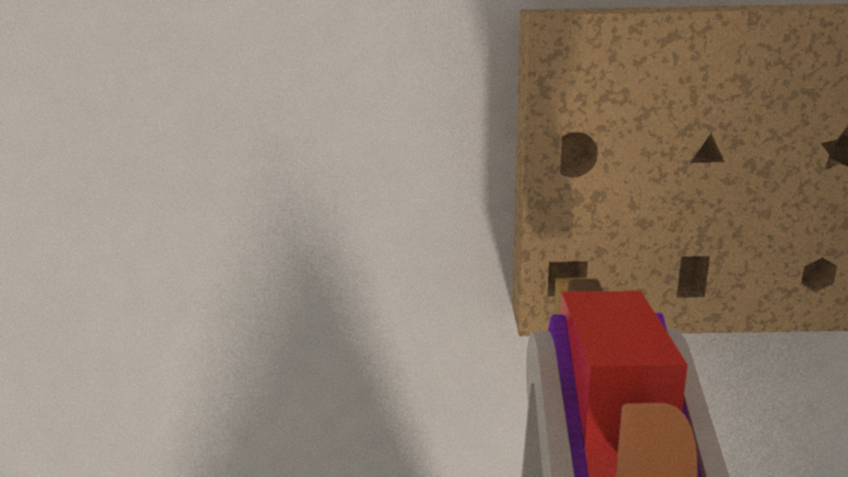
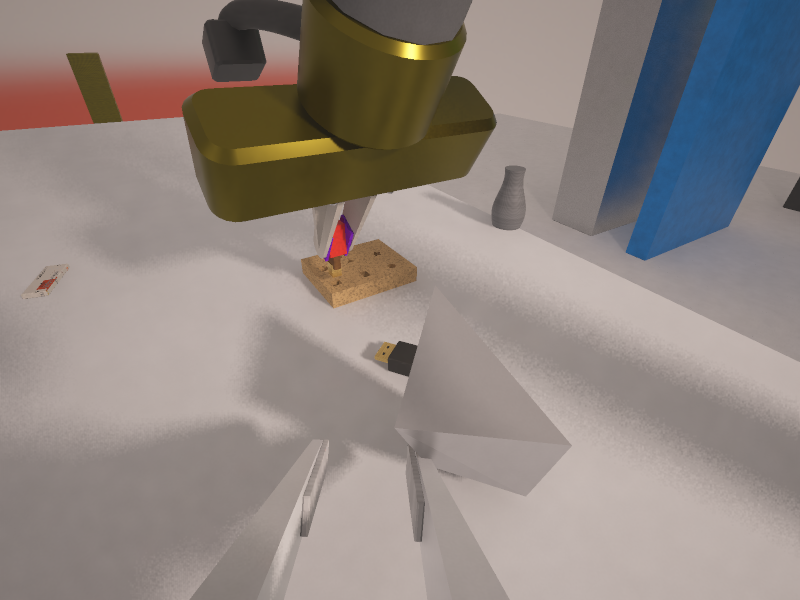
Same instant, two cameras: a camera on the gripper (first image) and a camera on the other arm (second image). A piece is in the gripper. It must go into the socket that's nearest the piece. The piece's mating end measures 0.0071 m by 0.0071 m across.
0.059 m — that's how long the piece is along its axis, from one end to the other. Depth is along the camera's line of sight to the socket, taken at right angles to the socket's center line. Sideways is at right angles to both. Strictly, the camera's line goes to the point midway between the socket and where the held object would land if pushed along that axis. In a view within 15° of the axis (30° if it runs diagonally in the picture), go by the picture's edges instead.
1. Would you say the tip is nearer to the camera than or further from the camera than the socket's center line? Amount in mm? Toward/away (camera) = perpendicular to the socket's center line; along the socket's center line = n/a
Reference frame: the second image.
0.0 mm
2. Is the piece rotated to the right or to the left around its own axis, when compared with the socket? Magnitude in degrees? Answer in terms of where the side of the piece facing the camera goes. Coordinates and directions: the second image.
0.0°
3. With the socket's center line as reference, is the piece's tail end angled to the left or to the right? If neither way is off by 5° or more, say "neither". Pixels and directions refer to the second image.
neither
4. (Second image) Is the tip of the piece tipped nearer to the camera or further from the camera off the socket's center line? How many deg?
0.3° nearer
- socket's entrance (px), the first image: [567, 279]
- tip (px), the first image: [573, 294]
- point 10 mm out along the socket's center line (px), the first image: [577, 302]
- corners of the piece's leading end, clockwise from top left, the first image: [555, 277], [594, 276], [592, 312], [553, 312]
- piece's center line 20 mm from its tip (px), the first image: [597, 350]
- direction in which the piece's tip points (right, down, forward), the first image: [0.00, -0.36, 0.93]
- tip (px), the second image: [335, 274]
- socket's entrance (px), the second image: [336, 282]
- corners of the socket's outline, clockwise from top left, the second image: [329, 281], [338, 279], [342, 283], [333, 286]
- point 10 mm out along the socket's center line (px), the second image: [334, 270]
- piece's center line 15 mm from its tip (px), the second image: [333, 255]
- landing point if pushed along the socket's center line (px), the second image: [336, 282]
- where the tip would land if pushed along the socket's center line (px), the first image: [567, 279]
